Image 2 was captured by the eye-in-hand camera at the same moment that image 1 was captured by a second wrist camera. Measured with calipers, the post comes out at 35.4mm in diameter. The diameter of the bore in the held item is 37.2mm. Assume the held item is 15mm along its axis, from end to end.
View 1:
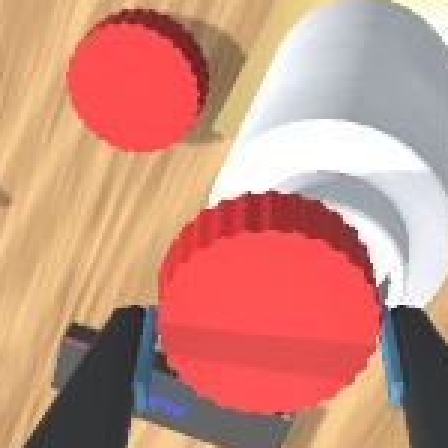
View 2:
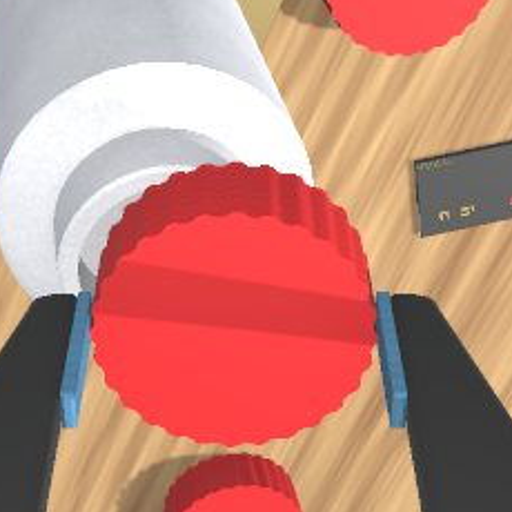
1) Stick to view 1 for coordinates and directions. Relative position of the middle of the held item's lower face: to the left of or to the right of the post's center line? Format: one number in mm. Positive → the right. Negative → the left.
-9.5
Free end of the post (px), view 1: (318, 279)
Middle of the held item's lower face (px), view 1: (268, 284)
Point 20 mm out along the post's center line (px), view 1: (305, 335)
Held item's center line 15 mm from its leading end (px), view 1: (268, 327)
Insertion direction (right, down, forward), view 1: [0.16, -0.54, 0.82]
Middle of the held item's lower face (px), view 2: (233, 281)
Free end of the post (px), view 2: (169, 266)
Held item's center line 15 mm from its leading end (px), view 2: (233, 336)
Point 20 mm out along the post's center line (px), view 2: (186, 339)
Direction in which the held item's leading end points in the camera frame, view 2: [0.00, -0.55, 0.83]
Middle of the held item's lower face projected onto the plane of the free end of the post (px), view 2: (228, 264)
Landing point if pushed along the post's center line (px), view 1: (272, 272)
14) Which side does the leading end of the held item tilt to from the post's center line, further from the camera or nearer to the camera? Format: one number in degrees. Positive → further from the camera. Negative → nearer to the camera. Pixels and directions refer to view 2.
2
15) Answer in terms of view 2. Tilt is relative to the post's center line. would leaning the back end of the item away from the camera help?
yes
